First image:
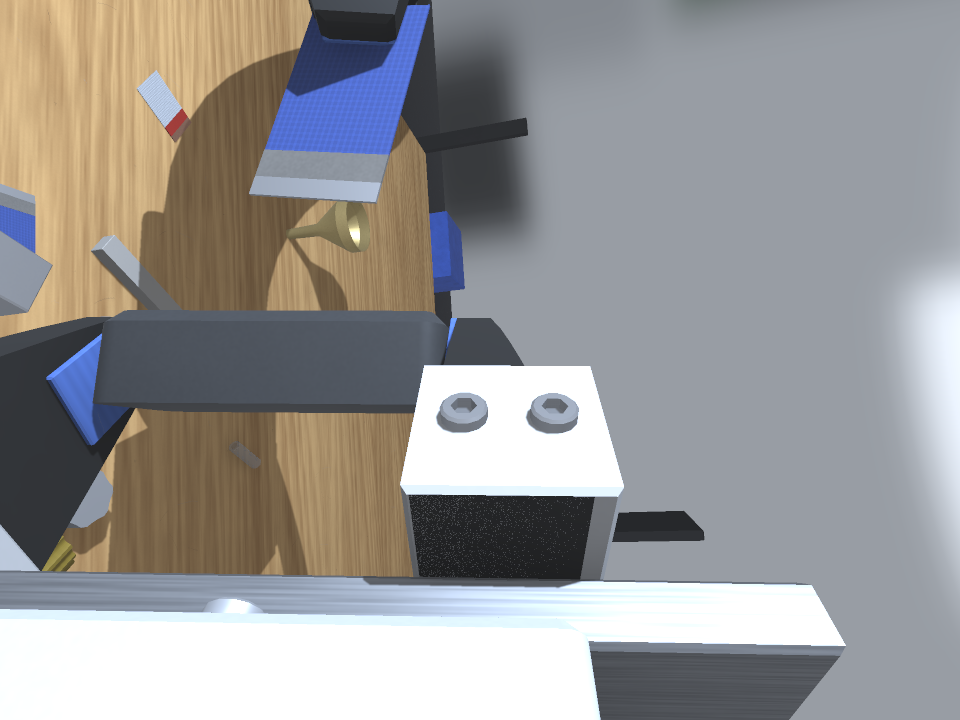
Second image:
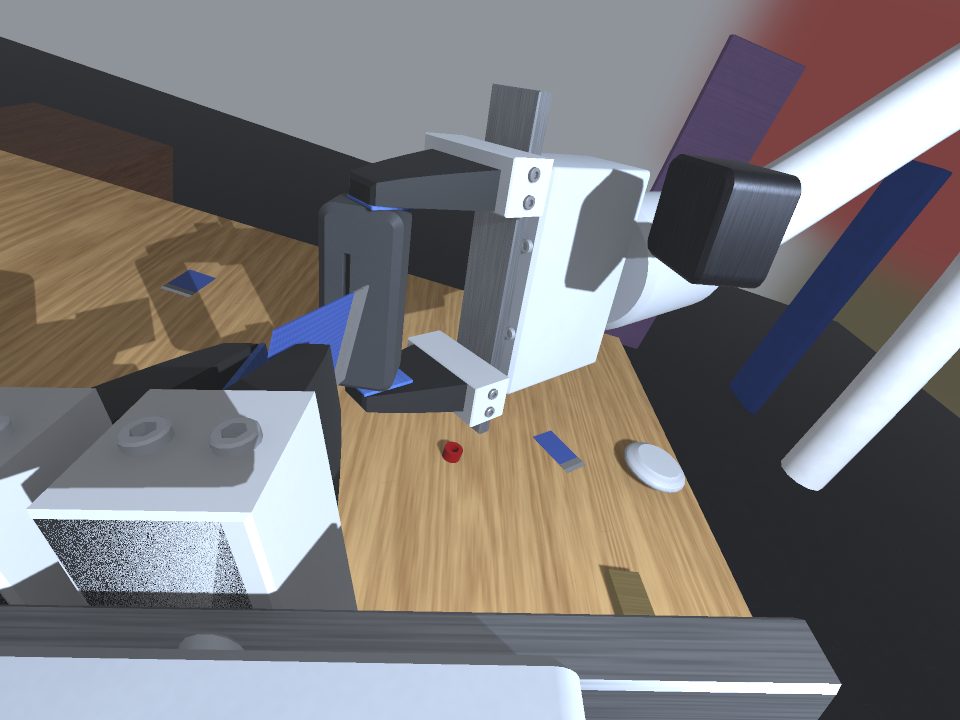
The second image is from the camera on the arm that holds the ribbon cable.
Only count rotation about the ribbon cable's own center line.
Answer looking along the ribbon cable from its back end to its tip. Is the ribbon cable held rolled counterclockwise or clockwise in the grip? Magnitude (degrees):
Clockwise, 18°
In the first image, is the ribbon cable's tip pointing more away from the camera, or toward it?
Toward
